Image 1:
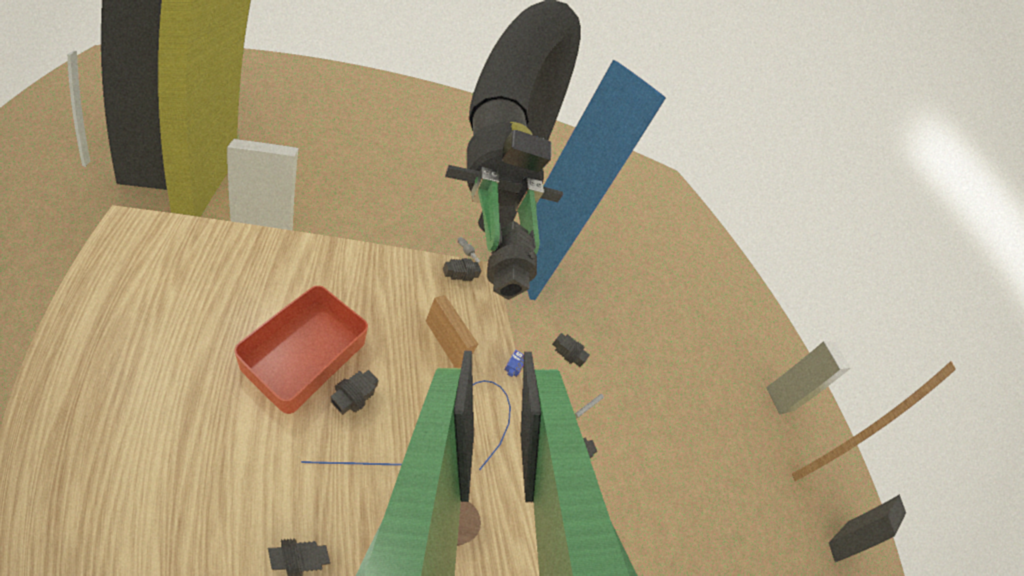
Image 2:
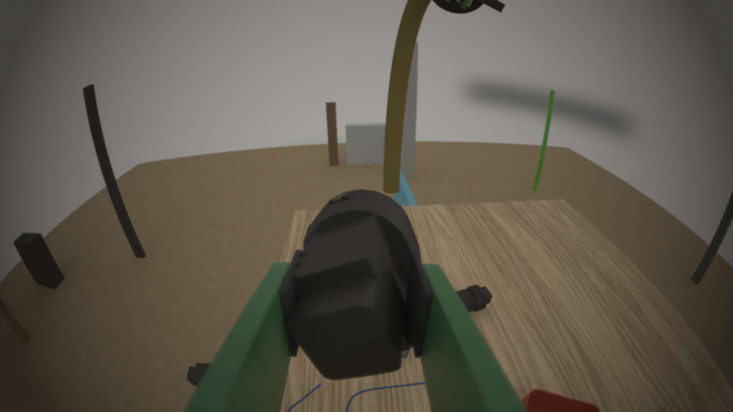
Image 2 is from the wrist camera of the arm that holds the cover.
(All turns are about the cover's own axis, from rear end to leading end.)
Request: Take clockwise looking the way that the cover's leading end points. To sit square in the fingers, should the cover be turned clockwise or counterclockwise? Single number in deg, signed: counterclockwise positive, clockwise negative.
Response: -23
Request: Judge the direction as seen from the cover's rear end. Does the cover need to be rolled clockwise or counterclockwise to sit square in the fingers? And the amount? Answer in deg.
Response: Clockwise, 23°
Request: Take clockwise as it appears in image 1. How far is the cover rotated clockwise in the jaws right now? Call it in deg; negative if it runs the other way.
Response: 23
